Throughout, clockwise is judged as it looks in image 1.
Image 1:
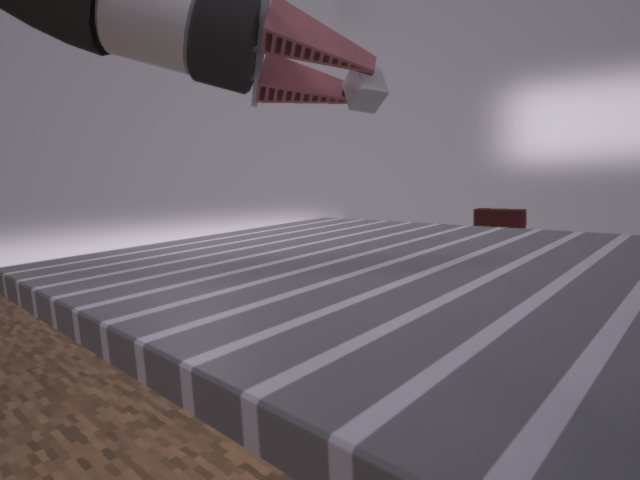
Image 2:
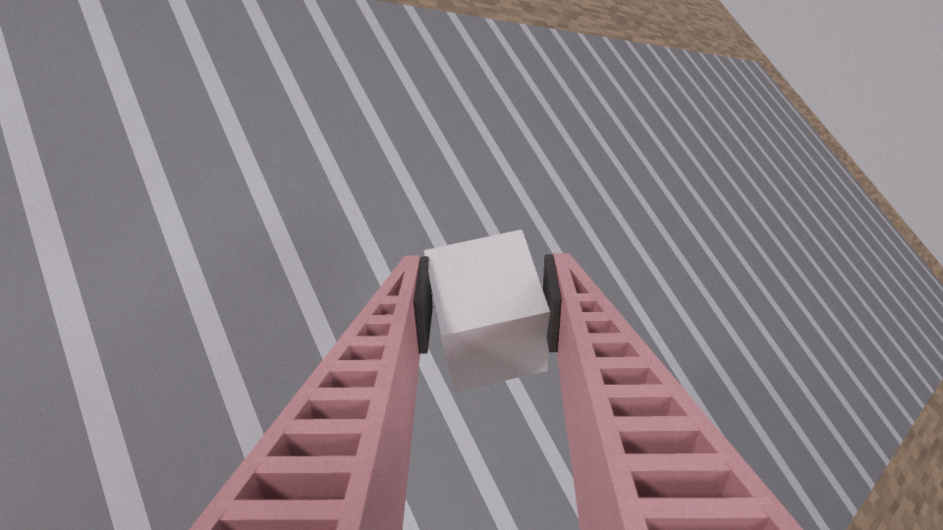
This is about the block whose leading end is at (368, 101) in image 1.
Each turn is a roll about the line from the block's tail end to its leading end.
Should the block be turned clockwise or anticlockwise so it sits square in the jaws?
anticlockwise
